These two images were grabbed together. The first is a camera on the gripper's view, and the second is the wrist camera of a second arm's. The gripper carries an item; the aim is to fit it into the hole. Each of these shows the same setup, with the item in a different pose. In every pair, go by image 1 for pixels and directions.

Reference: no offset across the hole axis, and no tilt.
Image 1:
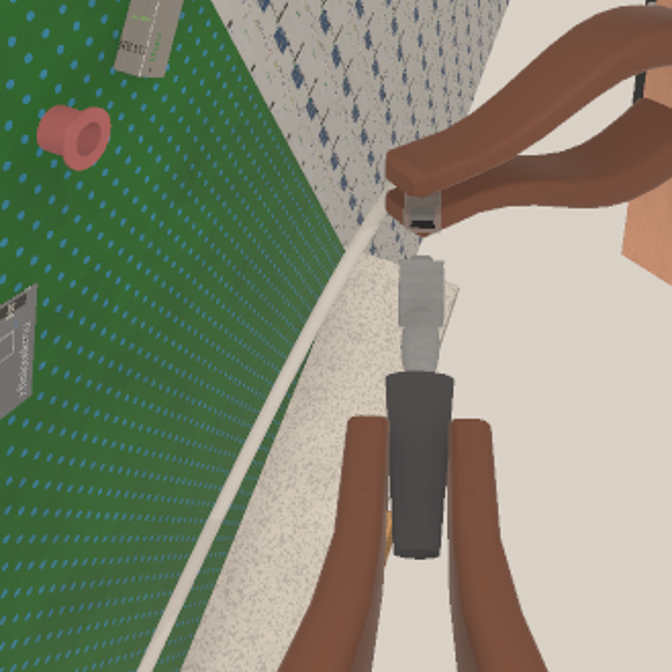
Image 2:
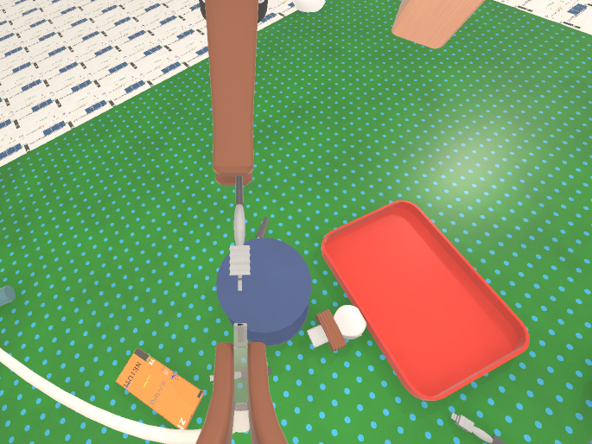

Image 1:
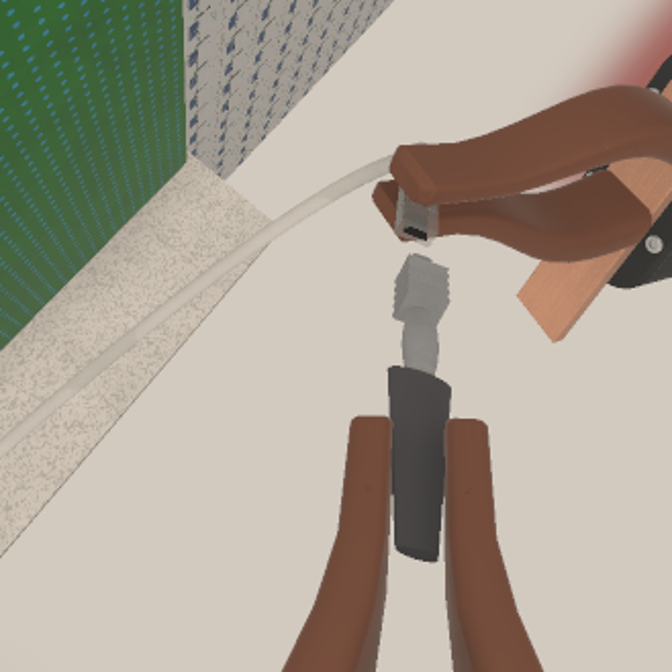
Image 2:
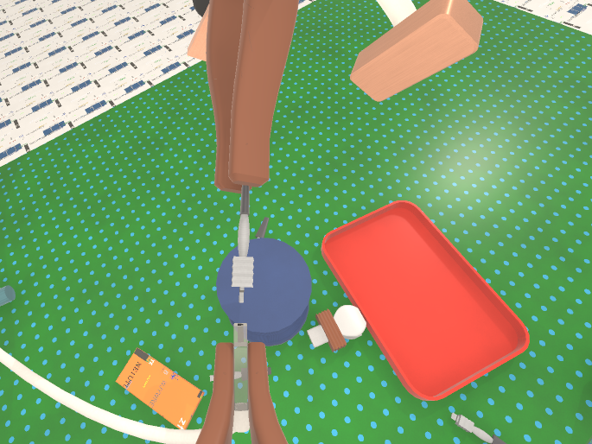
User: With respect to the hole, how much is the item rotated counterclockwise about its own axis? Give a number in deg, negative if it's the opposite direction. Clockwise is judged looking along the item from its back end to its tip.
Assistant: 2.7

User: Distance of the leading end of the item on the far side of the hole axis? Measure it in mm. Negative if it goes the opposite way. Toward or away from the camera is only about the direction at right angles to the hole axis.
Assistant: 0.2
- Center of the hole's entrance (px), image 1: (416, 233)

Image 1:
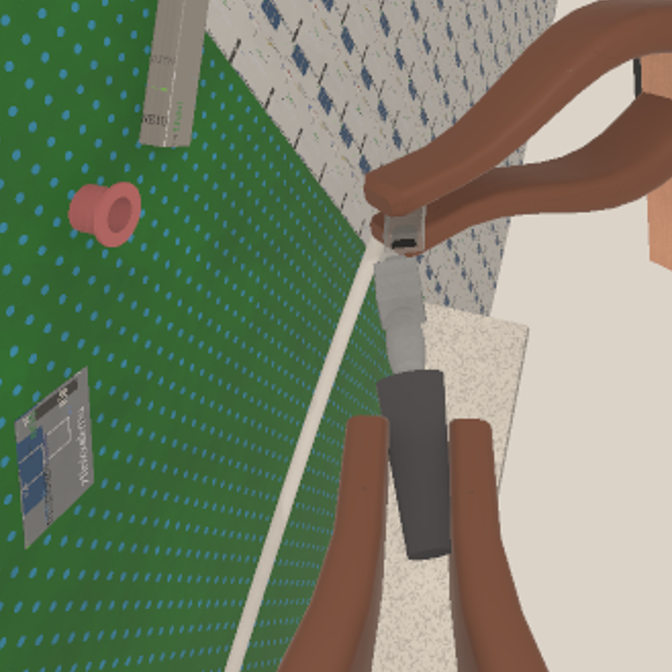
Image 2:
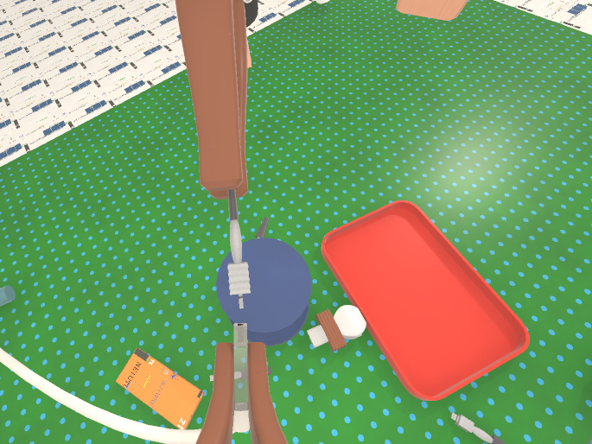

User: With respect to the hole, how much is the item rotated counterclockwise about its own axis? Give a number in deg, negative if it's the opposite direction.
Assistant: 0.1

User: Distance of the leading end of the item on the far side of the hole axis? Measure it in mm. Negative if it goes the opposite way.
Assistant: -0.2
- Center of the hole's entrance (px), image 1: (403, 243)

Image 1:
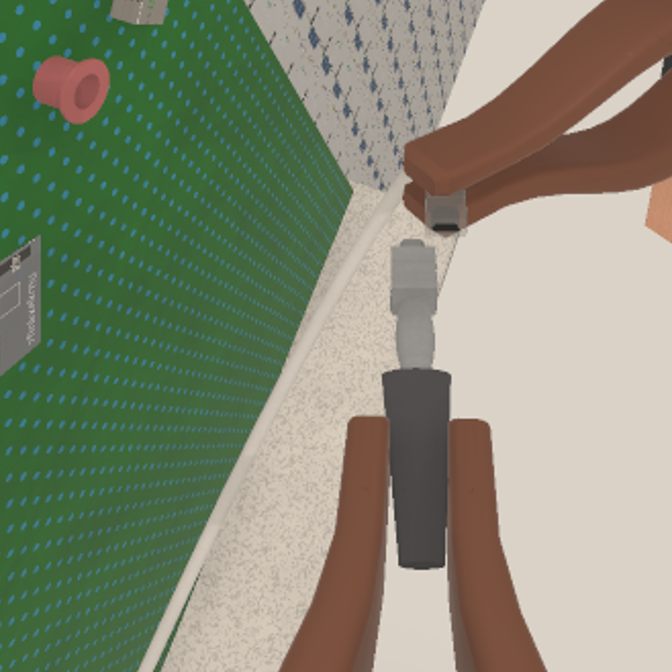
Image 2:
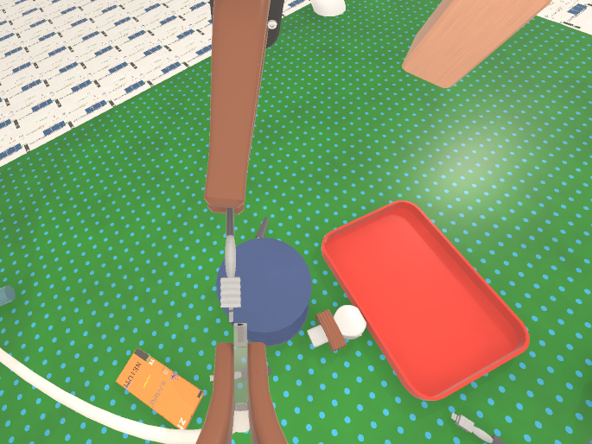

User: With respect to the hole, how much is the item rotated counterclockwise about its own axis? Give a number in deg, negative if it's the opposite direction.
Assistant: -0.8

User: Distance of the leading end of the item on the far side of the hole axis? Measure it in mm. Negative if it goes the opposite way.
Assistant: 3.1
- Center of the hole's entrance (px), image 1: (445, 227)

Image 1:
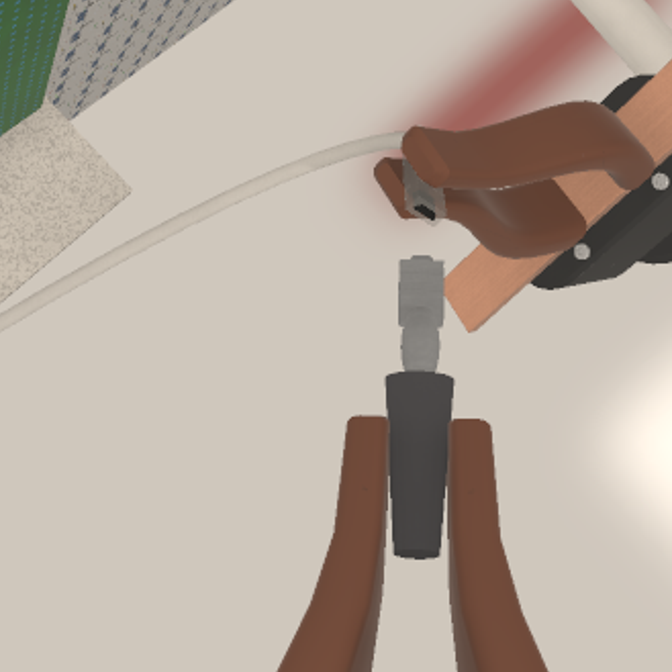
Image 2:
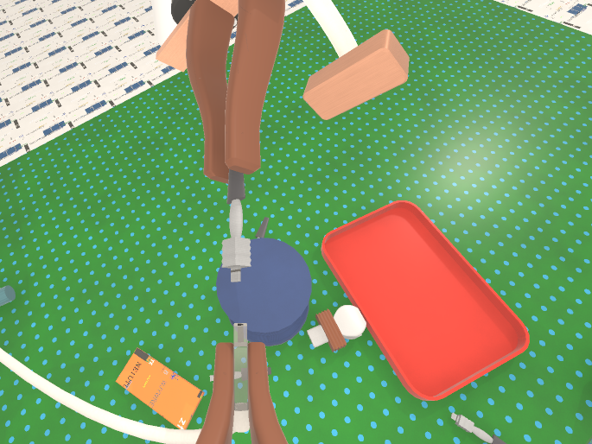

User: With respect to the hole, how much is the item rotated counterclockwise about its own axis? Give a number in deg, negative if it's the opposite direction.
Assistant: 38.4

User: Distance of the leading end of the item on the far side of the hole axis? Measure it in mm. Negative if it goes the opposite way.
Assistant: 0.2
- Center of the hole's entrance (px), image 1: (426, 211)

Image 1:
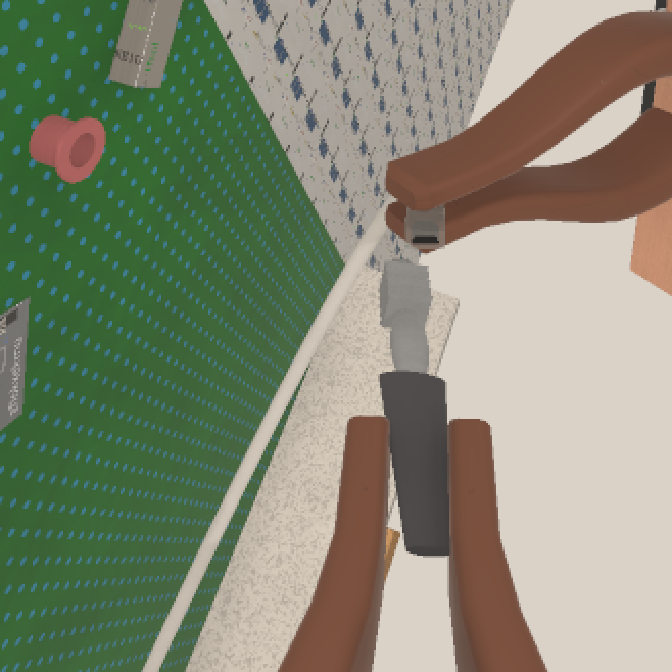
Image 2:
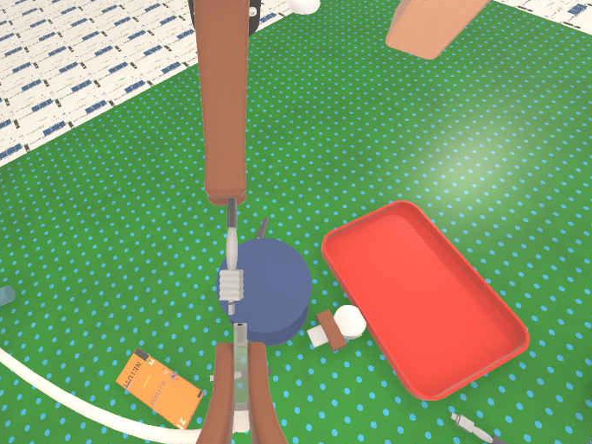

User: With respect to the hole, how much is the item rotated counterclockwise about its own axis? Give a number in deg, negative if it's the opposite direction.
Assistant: -11.2

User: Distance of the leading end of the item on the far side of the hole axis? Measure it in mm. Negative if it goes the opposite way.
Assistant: 3.1
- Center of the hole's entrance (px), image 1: (425, 239)
